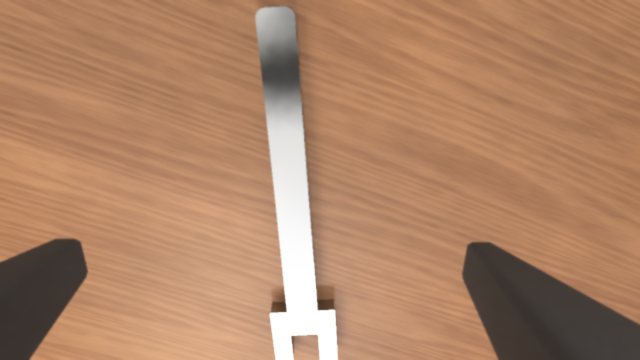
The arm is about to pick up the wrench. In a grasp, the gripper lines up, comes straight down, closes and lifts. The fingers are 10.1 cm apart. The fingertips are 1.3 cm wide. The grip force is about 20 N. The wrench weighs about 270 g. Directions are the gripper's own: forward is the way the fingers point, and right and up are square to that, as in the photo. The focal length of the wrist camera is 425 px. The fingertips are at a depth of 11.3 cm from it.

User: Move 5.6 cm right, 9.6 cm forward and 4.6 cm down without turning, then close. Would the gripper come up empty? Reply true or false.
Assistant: true

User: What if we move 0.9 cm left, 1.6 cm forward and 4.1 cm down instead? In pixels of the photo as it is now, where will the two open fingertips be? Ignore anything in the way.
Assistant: (107, 331) and (404, 332)
